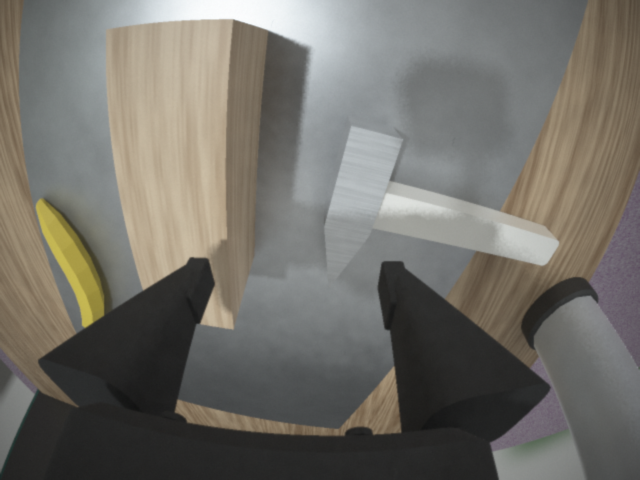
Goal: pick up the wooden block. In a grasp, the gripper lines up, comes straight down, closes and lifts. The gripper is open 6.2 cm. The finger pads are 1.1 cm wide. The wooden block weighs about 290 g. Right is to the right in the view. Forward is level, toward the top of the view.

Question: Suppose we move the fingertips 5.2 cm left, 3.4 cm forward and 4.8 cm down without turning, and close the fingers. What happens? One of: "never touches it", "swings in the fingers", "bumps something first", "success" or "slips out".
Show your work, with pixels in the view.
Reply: Open fingertips: (136, 151) and (253, 143)
Their height above the table: 3.8 cm
Way in: clear.
The fingers overlap it by 2.9 cm from their tips.
Width at the pads: 5.1 cm
Once gripped, the pads press on it about 5° from head-on.
Weight: about 290 g
Center of mass: (197, 174), 1.7 cm horizontally from the middle of where it's gripped
The pads can hold that.
Answer: success
